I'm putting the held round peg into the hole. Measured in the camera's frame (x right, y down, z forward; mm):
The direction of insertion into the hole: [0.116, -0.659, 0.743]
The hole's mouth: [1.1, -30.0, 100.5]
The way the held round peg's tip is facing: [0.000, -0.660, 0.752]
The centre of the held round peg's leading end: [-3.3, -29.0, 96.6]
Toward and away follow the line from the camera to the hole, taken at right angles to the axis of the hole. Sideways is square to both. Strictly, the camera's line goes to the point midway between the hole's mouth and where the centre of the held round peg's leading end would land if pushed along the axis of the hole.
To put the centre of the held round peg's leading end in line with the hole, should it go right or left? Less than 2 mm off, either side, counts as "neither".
right
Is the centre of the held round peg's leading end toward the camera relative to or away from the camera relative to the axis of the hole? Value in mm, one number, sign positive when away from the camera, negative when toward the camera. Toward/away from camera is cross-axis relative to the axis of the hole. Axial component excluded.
-0.7
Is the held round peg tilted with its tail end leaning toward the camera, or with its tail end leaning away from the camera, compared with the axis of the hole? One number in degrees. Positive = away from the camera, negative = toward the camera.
-2.1
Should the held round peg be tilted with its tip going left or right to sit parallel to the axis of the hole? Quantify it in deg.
right, 6.3°
